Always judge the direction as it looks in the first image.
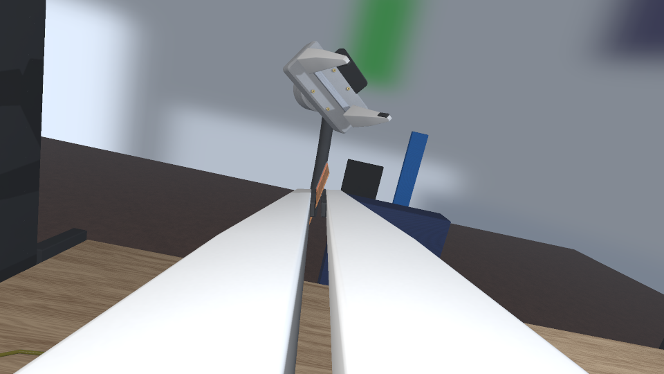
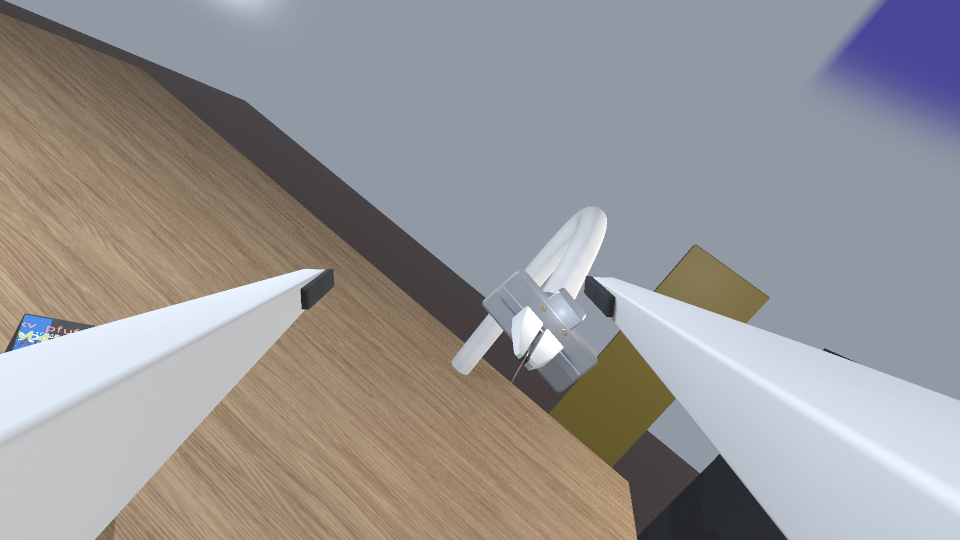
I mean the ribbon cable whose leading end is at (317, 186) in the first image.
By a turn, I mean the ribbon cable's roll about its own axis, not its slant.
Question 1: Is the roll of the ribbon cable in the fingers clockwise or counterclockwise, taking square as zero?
clockwise

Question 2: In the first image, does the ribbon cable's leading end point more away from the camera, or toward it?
away

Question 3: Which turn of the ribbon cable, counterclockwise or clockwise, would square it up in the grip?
counterclockwise
